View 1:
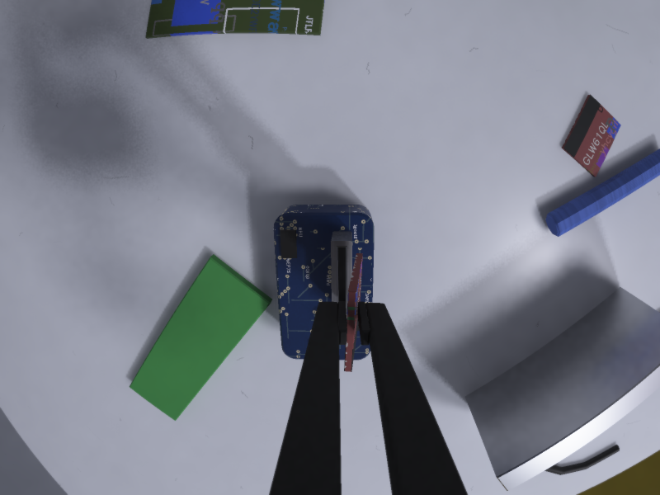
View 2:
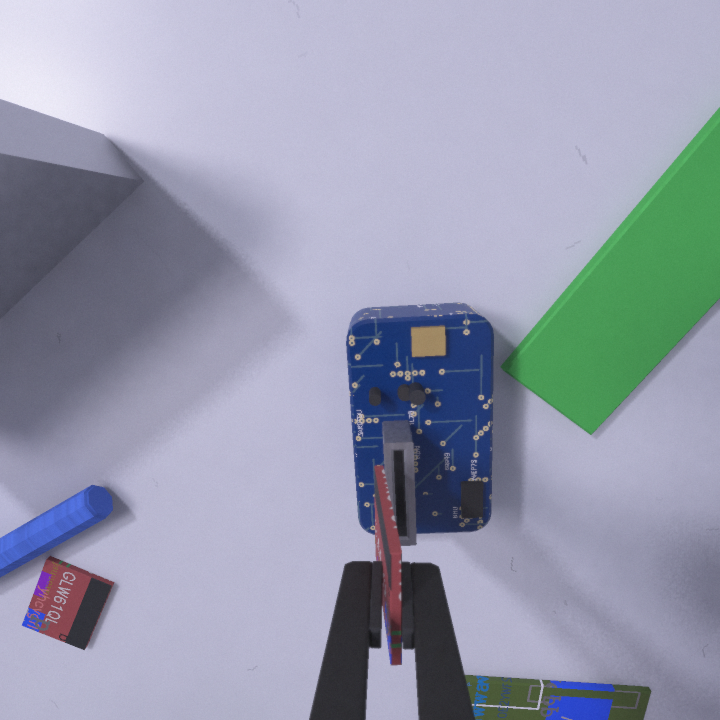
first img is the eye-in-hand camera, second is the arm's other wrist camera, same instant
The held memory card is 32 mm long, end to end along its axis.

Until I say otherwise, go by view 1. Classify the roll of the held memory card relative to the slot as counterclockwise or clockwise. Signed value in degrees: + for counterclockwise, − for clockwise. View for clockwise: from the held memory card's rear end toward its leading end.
-2

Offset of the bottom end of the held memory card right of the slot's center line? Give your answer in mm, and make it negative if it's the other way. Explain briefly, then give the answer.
Leading end at (357, 287), slot at (341, 281)
Gap along the axis ≈ 5.9 mm
Pushed straight in, it lands at (357, 280)
Its miss has a component of 15.6 px right
Scale that way ≈ 2.85 px/mm
Offset = 15.6 / 2.85 = 5.5 mm
So: 5.5

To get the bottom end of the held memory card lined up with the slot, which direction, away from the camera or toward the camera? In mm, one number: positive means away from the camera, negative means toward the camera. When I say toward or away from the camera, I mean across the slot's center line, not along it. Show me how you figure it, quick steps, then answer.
View 1: leading end at (357, 287), slot at (341, 281)
View 2: leading end at (379, 510), slot at (400, 495)
Let g be the gap along the axis, d the offset away from view 1's camera, and s the offset to the right in view 1
s ≈ 5.5 mm
In view 1 it looks 1.7 mm out along the axis: 0.36 g + 0.93 d - 0.05 s = 1.7
In view 2 it looks 2.9 mm out along the axis: 0.52 g - 0.85 d - 0.04 s = 2.9
Solving: g = 5.8 mm, d = -0.1 mm
So: 0.1

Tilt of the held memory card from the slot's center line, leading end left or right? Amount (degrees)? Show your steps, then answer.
Leading end at (357, 287)
30 mm back along its center line: (350, 330)
If it were straight, that would be at (360, 330)
The difference has a component of 9.4 px left
At about 3.83 px/mm, that's 9.4 / 3.83 = 2.5 mm
Its rear end leans asin(2.5 / 30) = 5° that way, so its leading end points right
So: Right, 5°
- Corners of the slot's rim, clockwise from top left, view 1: (337, 247), (345, 247), (345, 312), (338, 312)
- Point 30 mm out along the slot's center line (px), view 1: (339, 320)
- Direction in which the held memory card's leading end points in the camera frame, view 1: [0.13, -0.29, 0.95]
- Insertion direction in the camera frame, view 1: [0.04, -0.28, 0.96]
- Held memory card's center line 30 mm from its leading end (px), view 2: (394, 603)
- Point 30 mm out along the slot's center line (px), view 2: (409, 580)
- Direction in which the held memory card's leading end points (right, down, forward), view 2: [-0.06, -0.26, 0.96]
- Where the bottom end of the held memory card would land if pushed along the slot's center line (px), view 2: (378, 497)

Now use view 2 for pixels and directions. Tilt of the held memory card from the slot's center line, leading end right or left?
Left

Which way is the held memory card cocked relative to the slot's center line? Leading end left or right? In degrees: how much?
Left, 5°
